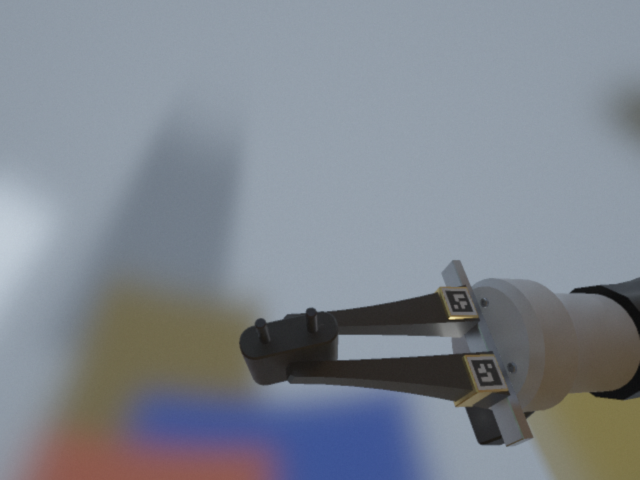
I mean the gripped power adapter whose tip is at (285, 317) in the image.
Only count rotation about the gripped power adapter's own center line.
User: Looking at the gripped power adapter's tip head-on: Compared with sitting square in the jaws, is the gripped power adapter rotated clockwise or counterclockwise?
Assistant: Counterclockwise
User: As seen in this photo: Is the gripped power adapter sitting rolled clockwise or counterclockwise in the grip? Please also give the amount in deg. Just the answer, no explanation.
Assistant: 4° counterclockwise
